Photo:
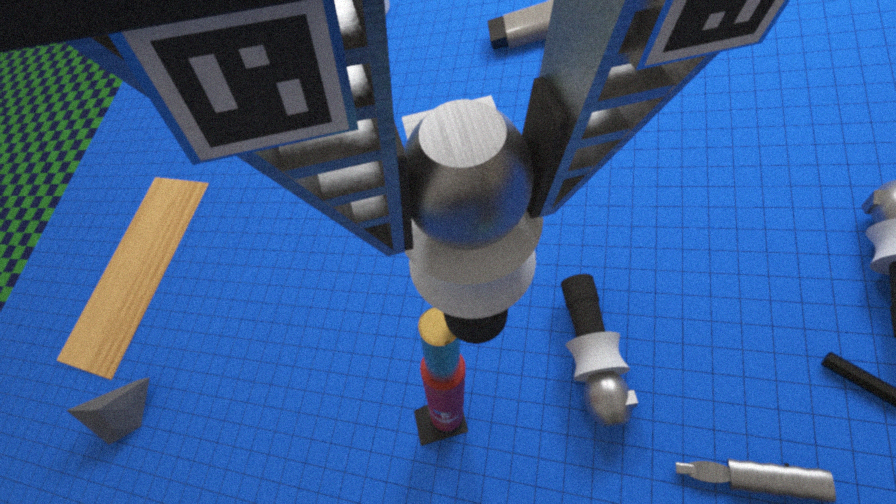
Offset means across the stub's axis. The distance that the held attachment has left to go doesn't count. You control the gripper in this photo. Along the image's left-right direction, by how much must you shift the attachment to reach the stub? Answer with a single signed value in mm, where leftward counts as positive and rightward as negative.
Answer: +10.2 mm
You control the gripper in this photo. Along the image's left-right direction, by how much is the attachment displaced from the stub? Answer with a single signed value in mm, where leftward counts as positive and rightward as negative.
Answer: -10.2 mm
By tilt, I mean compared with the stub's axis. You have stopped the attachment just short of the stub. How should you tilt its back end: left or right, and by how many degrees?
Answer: Right, 3°
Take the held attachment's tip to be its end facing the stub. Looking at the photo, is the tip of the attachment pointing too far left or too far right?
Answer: It's pointing too far right.
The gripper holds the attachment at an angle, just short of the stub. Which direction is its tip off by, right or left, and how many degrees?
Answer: Right, 3 degrees
